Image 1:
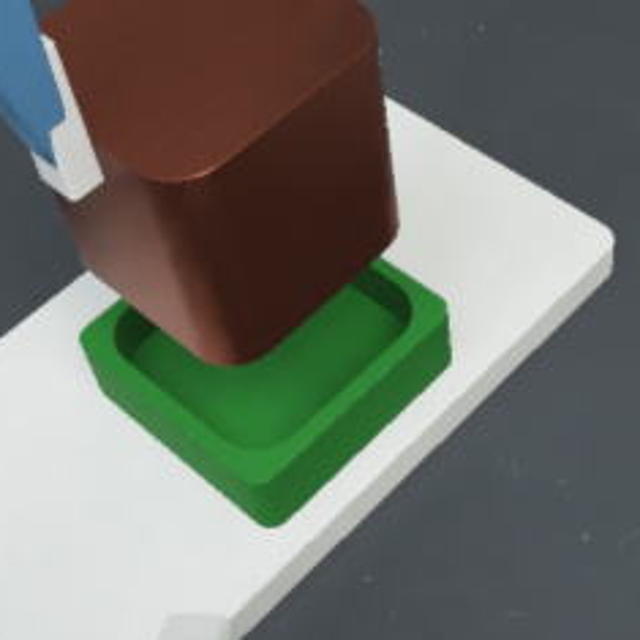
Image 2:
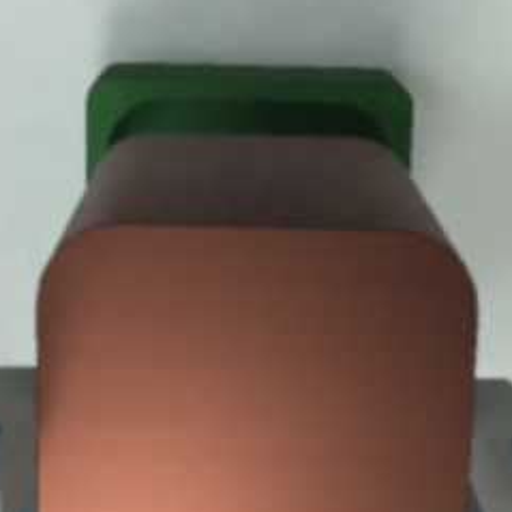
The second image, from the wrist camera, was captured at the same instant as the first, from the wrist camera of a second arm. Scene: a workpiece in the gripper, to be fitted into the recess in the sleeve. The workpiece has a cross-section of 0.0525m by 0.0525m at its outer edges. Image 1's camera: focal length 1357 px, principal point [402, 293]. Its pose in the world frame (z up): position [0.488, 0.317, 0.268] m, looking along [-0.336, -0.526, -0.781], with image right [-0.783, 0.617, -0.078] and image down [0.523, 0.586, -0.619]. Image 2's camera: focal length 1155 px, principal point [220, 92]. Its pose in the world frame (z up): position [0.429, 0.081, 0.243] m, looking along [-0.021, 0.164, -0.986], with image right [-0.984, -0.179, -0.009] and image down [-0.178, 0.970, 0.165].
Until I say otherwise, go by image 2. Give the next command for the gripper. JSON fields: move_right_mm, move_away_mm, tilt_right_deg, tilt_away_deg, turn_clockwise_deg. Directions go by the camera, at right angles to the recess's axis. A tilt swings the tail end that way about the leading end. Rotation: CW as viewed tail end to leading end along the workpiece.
{"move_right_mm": 0.0, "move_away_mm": 0.0, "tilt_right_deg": 0, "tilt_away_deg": 0, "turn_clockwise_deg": 0}
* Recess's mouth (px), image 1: [262, 321]
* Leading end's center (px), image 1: [240, 235]
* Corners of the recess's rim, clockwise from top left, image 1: [93, 334], [266, 195], [432, 307], [258, 468]
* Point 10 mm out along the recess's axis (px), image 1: [255, 293]
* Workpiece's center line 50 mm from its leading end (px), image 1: [191, 51]
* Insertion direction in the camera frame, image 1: [0.08, 0.62, 0.78]
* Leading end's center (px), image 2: [248, 291]
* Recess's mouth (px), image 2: [246, 240]
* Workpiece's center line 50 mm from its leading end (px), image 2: [253, 430]
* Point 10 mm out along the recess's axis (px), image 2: [247, 256]
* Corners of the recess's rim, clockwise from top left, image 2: [106, 97], [393, 103], [381, 377], [105, 371]
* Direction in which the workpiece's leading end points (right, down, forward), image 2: [0.01, -0.17, 0.99]
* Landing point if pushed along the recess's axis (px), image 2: [246, 240]
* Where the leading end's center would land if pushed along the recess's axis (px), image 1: [262, 321]
